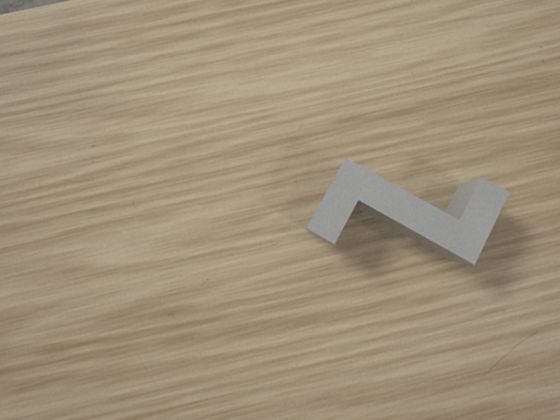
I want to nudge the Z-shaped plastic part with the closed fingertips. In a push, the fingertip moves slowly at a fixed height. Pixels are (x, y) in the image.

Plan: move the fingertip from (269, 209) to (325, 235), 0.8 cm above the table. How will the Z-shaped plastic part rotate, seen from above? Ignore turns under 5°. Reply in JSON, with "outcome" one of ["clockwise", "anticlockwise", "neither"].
{"outcome": "anticlockwise"}
